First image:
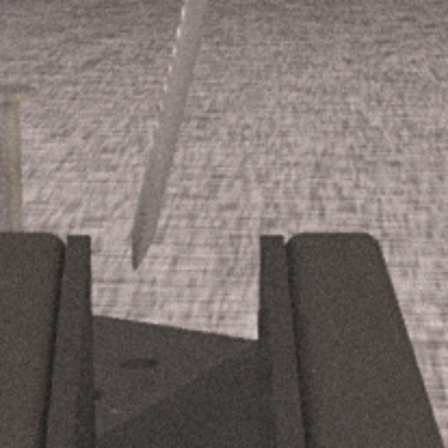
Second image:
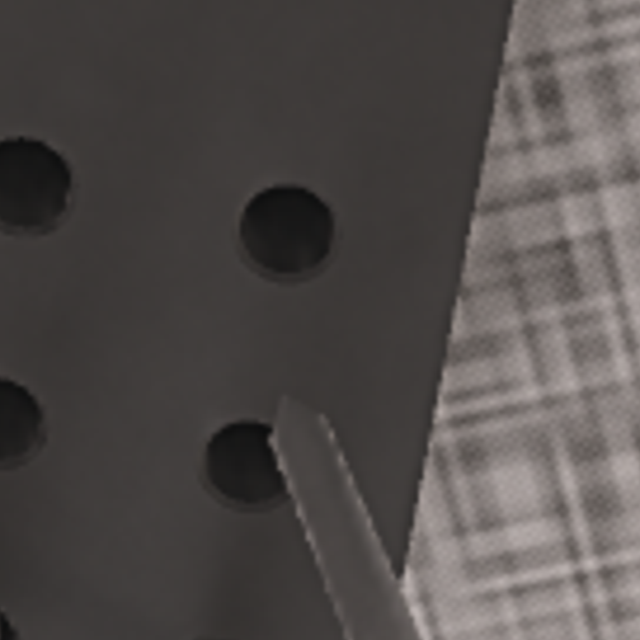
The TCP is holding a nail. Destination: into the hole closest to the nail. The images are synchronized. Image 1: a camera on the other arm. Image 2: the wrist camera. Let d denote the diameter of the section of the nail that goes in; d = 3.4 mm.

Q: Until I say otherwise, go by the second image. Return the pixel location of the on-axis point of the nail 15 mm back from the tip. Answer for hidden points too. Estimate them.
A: [335, 518]

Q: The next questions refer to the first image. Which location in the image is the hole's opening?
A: [139, 361]

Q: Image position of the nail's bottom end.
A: [134, 270]

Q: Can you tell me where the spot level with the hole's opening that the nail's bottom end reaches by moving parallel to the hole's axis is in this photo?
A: [136, 370]

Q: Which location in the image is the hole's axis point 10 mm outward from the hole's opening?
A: [138, 294]

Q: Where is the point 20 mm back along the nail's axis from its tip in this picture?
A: [165, 137]

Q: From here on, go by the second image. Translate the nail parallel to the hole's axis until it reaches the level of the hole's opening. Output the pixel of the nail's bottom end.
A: [303, 294]

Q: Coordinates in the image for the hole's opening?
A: [286, 232]

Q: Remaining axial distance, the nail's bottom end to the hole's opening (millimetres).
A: 14.8 mm

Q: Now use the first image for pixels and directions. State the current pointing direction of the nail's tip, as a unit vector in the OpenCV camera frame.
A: [-0.22, 0.94, 0.27]

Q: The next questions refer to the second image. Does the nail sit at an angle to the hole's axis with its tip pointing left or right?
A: Left

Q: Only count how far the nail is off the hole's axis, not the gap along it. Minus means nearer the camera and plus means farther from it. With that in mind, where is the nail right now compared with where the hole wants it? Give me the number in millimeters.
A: +3.8 mm

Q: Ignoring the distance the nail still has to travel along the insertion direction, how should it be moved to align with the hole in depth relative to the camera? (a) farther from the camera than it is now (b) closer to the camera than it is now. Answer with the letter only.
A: b

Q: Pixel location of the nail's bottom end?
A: [285, 398]

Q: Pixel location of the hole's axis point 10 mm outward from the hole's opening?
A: [273, 299]
